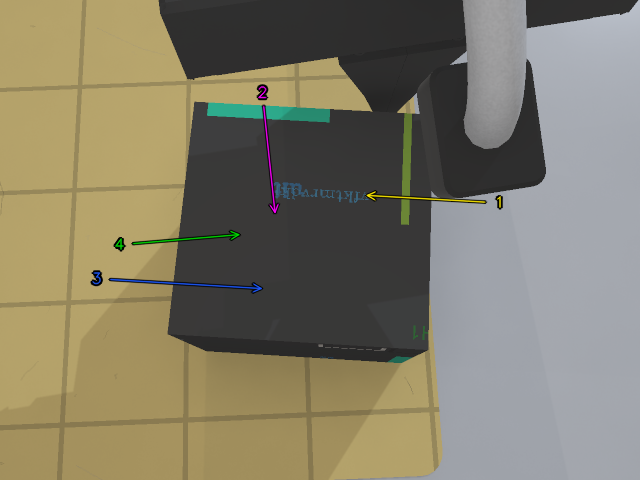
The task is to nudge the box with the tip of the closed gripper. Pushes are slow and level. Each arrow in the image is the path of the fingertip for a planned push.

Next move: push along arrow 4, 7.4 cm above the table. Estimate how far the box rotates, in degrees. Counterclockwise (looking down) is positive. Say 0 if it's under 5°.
0
